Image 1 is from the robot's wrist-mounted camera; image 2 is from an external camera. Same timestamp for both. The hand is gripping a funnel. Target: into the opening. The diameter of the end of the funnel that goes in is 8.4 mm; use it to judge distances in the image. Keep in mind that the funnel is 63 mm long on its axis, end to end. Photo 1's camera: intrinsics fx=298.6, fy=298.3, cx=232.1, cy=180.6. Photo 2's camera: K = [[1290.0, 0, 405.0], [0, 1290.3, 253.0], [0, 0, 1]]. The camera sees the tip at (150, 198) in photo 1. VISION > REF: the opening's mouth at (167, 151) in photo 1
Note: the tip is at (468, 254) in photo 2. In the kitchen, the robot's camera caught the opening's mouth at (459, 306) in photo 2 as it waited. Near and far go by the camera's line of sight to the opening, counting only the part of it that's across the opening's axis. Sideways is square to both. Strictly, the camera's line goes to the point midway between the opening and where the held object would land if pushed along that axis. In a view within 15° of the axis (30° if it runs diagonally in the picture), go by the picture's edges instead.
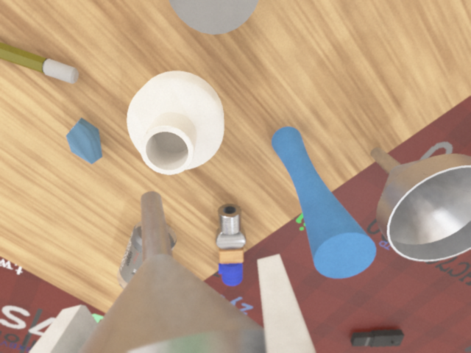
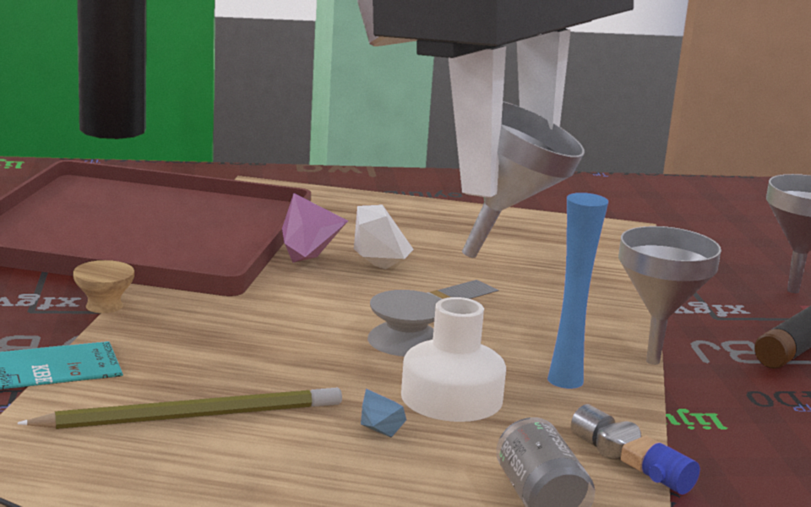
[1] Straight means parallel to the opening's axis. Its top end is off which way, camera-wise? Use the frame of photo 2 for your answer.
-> Toward the camera.
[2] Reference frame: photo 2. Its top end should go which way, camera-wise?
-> Away from the camera.
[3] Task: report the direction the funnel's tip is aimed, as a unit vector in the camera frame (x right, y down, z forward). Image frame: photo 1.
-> [-0.27, -0.69, 0.68]
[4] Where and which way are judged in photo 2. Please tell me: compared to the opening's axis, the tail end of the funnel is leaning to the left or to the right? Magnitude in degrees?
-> 20 degrees right
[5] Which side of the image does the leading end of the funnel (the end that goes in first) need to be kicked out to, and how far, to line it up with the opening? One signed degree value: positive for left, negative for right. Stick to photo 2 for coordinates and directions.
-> -20°
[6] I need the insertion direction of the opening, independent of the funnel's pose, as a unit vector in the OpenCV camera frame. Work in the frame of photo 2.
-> [-0.07, 0.93, 0.35]
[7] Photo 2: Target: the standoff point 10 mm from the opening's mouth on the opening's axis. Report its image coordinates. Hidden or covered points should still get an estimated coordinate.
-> (461, 285)
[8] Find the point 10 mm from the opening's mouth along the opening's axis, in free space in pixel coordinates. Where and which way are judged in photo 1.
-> (163, 162)
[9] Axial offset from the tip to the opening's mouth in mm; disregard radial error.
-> 27.1 mm
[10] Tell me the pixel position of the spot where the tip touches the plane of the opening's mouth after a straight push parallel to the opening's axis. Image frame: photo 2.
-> (463, 310)
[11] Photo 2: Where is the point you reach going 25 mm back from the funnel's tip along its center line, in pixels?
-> (493, 205)
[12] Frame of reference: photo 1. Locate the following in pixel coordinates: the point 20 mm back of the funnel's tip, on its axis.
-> (156, 248)
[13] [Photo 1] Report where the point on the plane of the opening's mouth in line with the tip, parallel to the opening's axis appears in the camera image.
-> (164, 162)
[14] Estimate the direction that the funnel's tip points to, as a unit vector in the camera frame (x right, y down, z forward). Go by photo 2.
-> [-0.40, 0.83, 0.38]
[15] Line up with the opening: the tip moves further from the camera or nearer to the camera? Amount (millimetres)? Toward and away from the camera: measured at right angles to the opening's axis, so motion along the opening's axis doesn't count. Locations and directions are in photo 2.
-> 4.7 mm further
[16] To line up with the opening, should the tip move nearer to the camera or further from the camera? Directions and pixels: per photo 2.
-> further
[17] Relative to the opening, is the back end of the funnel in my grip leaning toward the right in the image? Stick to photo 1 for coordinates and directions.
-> Yes
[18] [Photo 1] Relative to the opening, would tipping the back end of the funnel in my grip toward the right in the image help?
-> No
